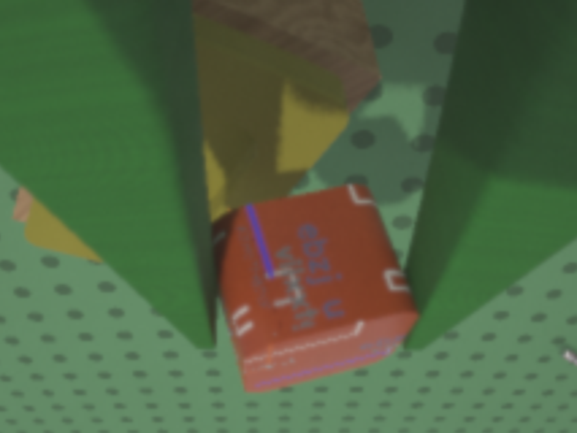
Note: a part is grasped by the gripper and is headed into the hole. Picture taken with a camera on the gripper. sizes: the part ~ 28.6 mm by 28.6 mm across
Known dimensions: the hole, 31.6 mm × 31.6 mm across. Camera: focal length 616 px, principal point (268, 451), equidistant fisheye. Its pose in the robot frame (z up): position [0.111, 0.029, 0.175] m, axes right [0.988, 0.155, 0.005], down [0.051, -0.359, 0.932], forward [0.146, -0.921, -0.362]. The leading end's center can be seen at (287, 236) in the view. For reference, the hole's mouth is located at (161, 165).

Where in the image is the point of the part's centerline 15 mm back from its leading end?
(312, 311)
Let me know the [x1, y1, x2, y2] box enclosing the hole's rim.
[65, 81, 271, 234]
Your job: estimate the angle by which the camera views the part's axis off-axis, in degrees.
64
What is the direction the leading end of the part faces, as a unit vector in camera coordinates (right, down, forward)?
[-0.27, -0.95, 0.12]
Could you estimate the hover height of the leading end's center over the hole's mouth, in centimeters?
1.8
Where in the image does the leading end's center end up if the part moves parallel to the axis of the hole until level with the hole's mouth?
(285, 168)
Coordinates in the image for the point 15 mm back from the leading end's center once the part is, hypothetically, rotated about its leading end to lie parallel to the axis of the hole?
(289, 304)
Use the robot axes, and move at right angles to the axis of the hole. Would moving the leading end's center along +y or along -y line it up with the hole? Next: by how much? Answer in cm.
0.2 cm -y
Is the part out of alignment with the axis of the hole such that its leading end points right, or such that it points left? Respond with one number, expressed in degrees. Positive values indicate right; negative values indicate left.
-17
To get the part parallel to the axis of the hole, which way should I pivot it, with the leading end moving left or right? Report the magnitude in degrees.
17 degrees right
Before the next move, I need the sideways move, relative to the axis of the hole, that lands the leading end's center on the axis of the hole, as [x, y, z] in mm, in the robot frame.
[-24.2, -2.3, 0.0]
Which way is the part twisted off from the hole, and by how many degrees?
Counterclockwise, 29°
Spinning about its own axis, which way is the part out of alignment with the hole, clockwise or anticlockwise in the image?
It's out anticlockwise.
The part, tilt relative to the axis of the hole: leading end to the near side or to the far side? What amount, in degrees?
12 degrees to the near side
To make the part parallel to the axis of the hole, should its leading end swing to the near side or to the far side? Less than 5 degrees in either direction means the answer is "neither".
Far side
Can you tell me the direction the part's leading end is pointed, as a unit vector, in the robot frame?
[-0.30, 0.19, -0.94]
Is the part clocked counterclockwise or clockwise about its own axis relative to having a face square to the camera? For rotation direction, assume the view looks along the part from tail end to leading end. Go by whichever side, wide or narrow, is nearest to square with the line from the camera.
Clockwise
